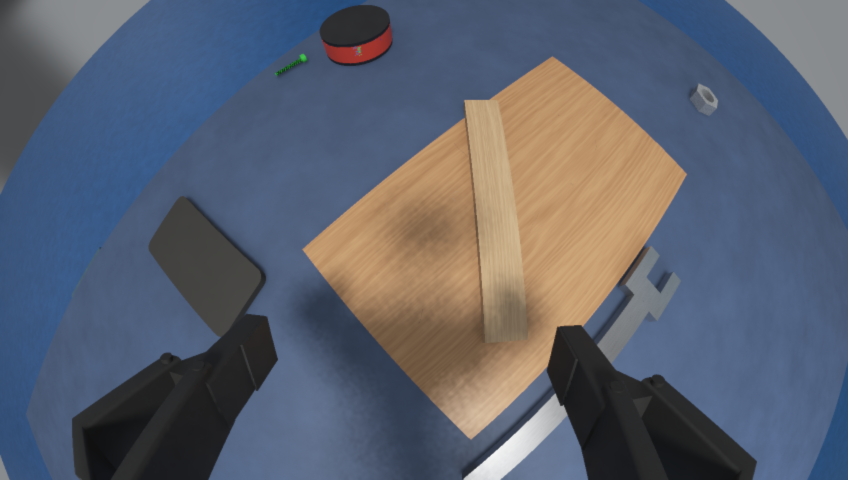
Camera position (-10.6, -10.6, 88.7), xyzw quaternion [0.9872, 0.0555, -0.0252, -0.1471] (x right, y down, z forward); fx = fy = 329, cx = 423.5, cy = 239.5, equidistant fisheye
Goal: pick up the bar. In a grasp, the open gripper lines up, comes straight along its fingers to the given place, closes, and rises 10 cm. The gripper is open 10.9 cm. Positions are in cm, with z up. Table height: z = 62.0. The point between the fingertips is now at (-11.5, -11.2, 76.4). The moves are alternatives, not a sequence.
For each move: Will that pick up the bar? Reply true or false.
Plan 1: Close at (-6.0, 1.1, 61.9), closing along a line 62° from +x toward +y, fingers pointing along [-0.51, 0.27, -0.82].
false
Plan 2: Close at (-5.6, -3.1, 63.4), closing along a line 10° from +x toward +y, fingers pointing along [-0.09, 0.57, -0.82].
true
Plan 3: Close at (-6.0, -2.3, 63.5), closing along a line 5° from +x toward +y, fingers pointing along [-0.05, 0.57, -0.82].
true
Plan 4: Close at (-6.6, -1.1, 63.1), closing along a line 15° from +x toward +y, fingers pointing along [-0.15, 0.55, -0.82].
true
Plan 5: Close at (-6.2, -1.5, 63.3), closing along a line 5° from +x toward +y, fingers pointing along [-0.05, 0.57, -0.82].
true
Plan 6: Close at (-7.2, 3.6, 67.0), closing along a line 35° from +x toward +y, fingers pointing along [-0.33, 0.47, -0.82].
false
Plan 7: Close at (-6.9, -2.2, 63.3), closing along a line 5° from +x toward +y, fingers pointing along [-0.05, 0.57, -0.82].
true
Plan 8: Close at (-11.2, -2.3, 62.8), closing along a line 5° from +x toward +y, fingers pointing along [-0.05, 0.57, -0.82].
false
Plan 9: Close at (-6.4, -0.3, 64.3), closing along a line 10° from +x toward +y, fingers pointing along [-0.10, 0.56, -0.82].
false
